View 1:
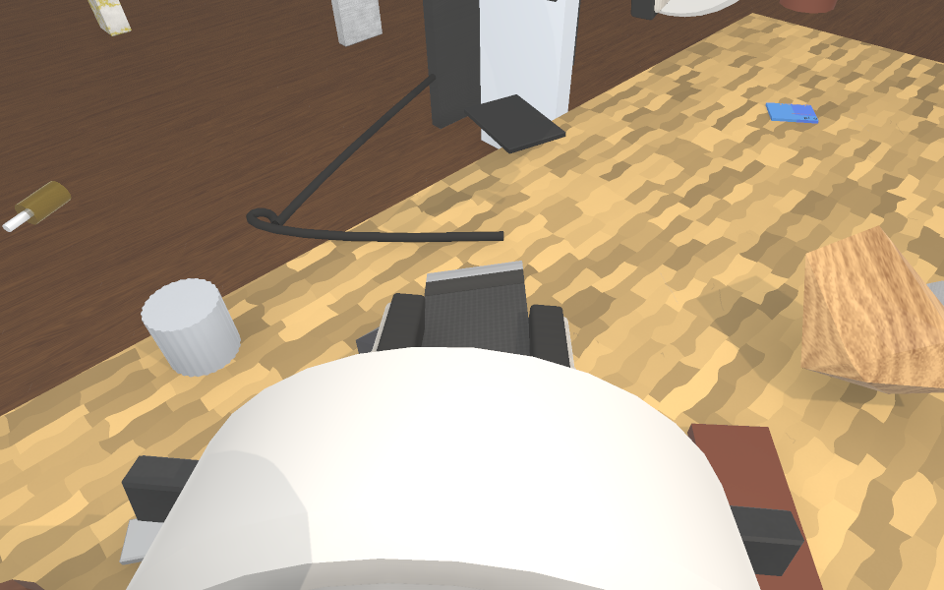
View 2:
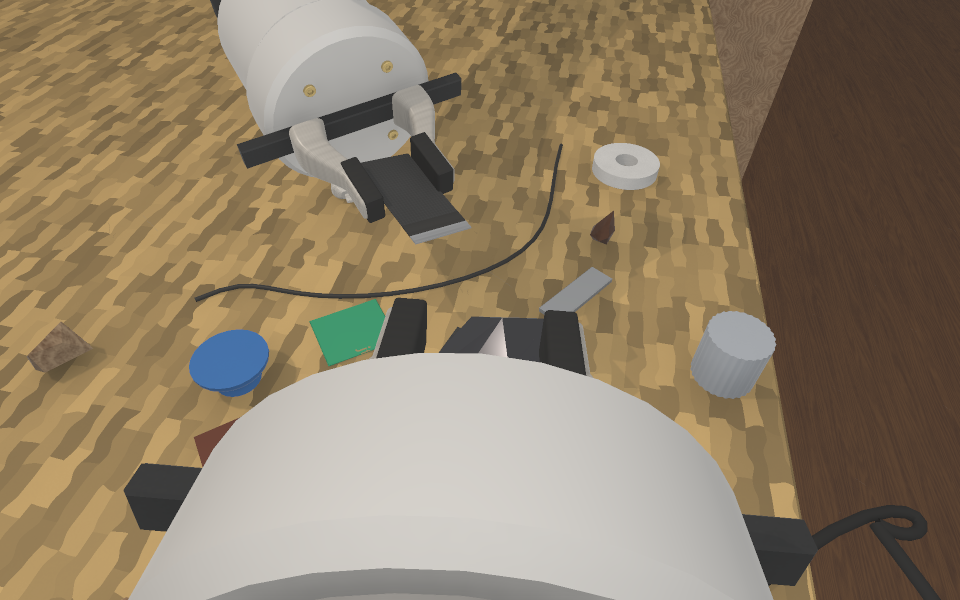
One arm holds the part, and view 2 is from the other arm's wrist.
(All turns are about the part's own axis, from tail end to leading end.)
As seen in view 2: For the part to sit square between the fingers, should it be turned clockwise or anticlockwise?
Anticlockwise
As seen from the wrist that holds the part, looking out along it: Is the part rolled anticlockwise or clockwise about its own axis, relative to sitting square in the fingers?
Anticlockwise
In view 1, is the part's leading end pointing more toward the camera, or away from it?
Away
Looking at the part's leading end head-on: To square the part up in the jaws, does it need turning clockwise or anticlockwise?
Anticlockwise
